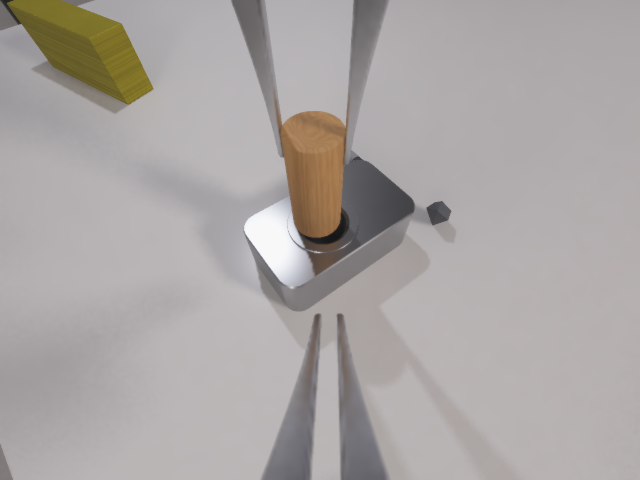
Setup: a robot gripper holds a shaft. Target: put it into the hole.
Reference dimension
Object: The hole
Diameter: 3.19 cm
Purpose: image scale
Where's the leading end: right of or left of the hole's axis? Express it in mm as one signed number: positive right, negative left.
-3.8
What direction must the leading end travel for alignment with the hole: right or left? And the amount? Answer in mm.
Right, 3.8 mm
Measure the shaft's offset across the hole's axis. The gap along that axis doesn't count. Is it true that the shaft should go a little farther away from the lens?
No
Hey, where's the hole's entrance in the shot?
[322, 221]
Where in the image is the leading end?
[316, 217]
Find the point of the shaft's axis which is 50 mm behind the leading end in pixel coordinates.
[314, 161]
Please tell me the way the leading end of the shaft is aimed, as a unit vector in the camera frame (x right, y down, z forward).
[0.02, 0.54, 0.84]
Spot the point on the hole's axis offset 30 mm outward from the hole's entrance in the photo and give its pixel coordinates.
[322, 191]
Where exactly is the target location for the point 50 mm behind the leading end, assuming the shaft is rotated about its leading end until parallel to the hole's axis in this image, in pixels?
[314, 161]
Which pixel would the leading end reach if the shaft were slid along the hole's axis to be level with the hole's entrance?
[316, 218]
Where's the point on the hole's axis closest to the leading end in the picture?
[322, 220]
